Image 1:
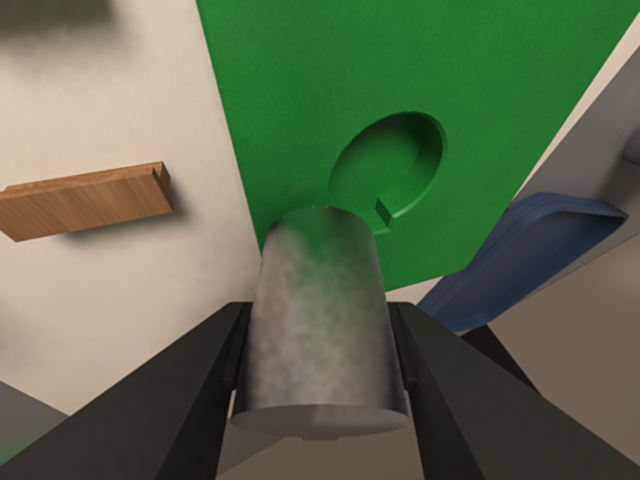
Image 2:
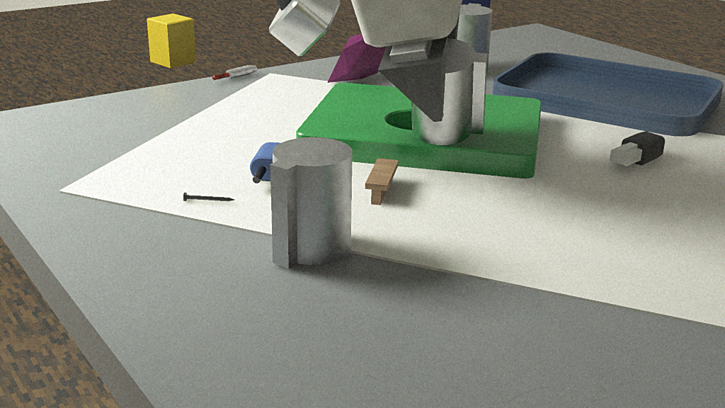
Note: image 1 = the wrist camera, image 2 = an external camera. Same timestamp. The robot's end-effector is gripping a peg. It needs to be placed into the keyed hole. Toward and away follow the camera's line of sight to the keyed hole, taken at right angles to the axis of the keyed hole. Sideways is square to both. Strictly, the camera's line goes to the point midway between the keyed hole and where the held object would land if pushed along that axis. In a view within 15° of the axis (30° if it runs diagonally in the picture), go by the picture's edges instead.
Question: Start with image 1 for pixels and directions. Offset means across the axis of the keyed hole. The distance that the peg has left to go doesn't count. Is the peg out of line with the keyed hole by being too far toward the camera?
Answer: No
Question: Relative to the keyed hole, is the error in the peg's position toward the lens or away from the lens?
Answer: Away from the lens
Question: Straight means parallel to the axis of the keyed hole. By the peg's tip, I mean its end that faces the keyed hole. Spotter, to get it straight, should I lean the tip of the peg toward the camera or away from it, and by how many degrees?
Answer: Toward the camera, 8.7°
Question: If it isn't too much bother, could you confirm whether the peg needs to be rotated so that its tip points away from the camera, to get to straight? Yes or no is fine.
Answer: No
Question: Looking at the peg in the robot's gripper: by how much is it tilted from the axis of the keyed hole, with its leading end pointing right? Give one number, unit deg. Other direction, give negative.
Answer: 15.0
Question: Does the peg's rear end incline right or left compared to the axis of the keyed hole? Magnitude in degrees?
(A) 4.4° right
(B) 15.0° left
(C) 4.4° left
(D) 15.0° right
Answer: B
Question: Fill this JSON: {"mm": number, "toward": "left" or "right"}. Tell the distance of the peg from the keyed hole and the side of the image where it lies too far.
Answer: {"mm": 29.7, "toward": "left"}
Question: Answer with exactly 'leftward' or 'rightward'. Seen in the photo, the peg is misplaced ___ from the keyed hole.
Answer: leftward
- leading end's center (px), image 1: [320, 248]
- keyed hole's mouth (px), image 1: [388, 177]
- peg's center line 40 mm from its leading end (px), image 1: [320, 381]
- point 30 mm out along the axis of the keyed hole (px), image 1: [448, 248]
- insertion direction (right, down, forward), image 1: [-0.30, -0.70, 0.65]
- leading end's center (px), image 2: [442, 126]
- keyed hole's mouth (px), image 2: [416, 119]
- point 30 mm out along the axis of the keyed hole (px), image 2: [418, 71]
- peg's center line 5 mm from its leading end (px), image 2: [442, 119]
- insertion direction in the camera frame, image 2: [-0.02, 0.91, 0.42]
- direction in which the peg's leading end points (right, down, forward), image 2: [0.06, 0.75, 0.66]
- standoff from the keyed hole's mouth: 5.4 mm
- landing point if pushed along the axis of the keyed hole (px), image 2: [442, 135]
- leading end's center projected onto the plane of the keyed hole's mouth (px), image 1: [315, 236]
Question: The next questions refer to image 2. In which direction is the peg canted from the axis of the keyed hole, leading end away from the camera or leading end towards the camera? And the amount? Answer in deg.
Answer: away, 17.1°
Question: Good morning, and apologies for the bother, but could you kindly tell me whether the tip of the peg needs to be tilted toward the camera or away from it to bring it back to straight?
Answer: Toward
